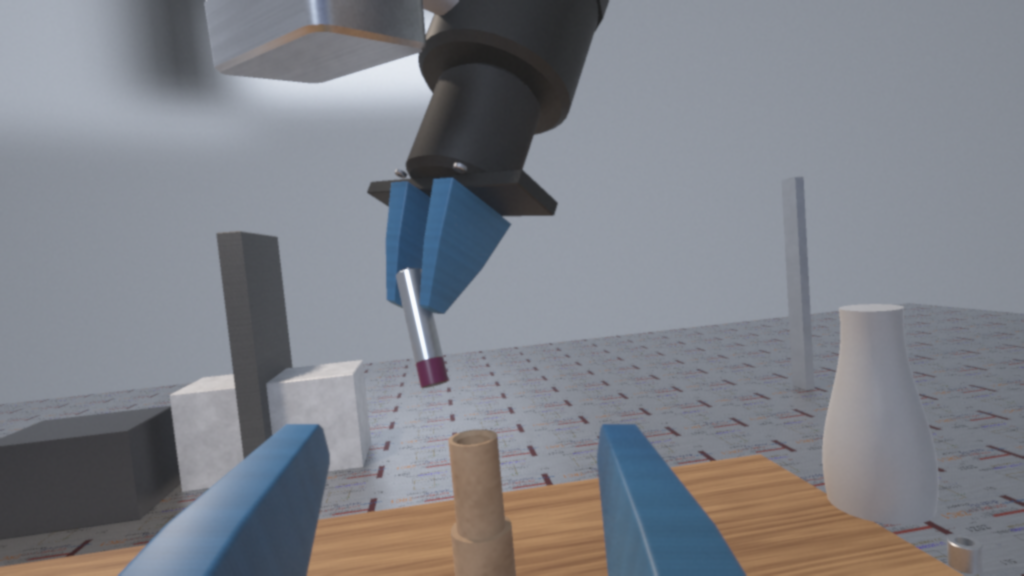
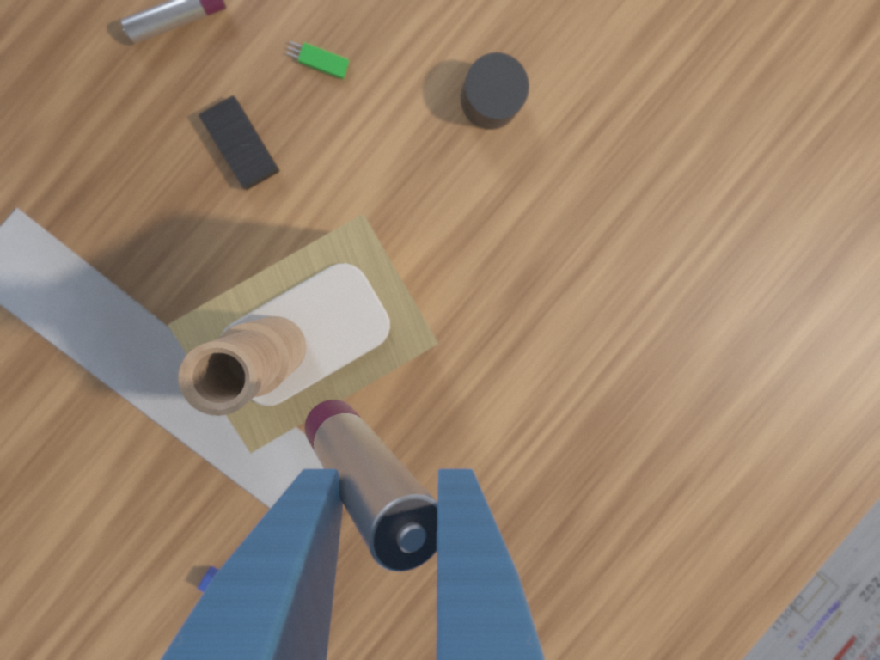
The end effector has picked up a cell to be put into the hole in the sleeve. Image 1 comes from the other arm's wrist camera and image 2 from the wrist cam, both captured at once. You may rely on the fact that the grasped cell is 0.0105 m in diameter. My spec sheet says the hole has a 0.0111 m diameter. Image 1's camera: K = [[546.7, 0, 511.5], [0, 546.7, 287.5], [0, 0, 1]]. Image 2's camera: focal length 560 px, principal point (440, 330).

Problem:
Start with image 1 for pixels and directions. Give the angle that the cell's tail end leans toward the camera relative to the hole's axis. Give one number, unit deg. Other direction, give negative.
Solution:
-17

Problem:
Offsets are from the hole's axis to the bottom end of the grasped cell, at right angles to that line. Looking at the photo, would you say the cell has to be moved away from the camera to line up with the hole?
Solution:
No

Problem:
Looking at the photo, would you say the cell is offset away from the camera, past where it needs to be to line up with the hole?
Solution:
Yes

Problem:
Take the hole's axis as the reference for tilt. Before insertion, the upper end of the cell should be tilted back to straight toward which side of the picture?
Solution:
Right

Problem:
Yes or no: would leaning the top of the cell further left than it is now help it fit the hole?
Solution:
no

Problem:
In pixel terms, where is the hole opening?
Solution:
(472, 437)

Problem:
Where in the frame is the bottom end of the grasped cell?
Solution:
(435, 385)

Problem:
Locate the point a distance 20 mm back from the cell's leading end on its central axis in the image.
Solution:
(423, 332)

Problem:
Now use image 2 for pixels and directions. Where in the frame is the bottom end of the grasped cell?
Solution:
(330, 424)

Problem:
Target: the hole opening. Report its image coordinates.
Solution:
(217, 378)

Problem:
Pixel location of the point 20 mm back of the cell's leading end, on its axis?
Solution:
(358, 463)

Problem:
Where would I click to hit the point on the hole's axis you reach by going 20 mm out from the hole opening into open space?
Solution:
(184, 397)

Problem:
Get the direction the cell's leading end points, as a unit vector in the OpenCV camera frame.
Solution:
[-0.40, -0.16, 0.90]

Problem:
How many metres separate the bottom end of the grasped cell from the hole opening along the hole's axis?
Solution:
0.0133 m

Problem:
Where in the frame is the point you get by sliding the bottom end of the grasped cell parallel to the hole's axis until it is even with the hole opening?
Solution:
(336, 409)

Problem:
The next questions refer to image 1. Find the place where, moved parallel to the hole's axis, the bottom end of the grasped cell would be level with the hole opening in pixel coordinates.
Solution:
(438, 420)

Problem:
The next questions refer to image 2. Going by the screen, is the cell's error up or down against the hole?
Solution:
The error is down on the screen.

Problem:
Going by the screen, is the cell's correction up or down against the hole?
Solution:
The correction is up on the screen.
